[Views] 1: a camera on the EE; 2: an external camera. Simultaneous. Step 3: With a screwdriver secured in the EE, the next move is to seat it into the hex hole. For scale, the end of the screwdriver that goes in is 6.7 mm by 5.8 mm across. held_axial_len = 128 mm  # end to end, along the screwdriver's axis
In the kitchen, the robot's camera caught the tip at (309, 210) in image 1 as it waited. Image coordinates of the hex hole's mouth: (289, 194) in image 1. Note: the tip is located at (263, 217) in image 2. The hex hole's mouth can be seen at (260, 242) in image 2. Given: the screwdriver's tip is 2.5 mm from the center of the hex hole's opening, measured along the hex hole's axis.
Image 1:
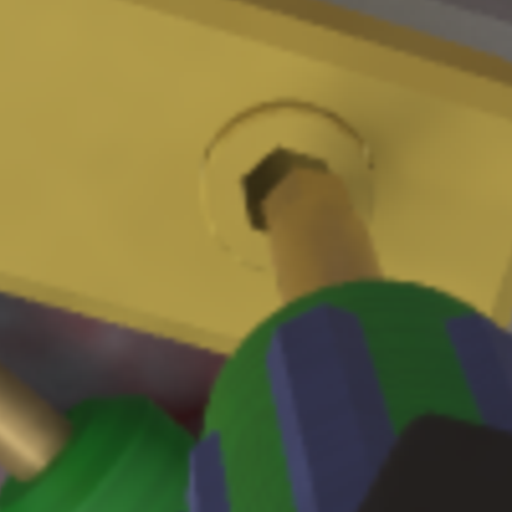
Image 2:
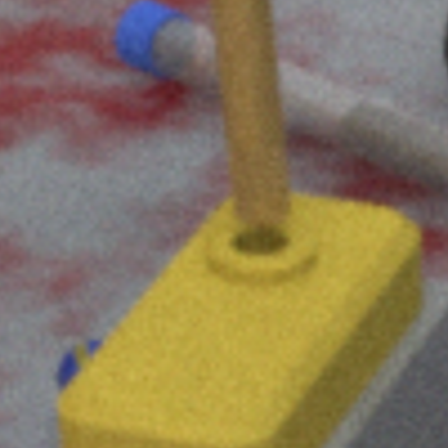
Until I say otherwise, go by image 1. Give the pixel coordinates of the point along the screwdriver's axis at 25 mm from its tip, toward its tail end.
(335, 301)

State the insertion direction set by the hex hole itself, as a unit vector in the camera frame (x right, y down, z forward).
[-0.21, -0.37, 0.90]

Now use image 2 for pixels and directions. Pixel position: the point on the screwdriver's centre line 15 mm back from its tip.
(251, 95)

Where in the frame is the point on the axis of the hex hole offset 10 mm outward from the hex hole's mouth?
(256, 162)

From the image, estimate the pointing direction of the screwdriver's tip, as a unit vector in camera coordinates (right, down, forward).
[0.02, 0.83, 0.56]

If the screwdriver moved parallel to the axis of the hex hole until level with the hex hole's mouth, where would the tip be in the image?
(264, 236)

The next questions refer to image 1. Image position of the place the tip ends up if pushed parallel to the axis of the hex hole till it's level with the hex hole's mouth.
(307, 200)

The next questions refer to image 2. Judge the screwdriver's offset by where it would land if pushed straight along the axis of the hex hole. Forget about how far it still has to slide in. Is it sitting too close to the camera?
No

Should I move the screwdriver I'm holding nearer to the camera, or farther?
I should move it nearer.

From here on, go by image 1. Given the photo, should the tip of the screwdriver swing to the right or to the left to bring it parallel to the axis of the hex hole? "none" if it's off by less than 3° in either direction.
none

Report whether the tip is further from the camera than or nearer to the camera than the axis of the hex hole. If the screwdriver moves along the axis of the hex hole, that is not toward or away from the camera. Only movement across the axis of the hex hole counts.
further

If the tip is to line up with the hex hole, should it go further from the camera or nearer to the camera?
nearer
